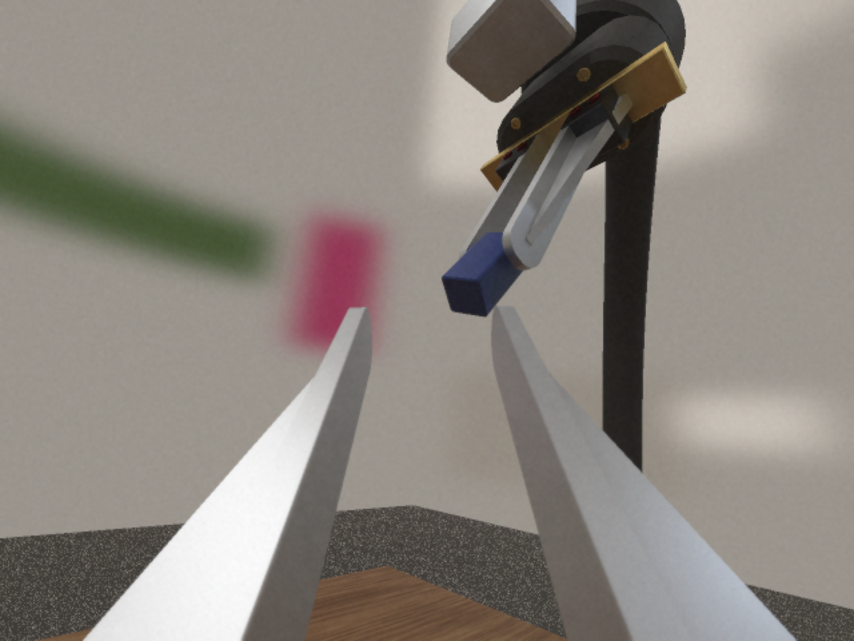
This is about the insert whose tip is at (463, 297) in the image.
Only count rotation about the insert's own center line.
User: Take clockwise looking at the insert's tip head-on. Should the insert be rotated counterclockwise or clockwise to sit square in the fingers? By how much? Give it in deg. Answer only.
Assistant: Counterclockwise, 23.8°
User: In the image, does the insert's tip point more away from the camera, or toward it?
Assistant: Toward
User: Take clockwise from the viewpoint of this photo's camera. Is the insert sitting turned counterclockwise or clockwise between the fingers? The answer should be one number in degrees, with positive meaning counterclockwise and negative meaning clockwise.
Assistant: -23.8
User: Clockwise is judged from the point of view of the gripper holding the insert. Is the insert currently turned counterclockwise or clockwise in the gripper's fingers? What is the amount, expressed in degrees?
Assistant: Counterclockwise, 23.8°
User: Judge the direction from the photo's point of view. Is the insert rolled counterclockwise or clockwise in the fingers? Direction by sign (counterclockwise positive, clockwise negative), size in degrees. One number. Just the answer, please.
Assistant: -23.8
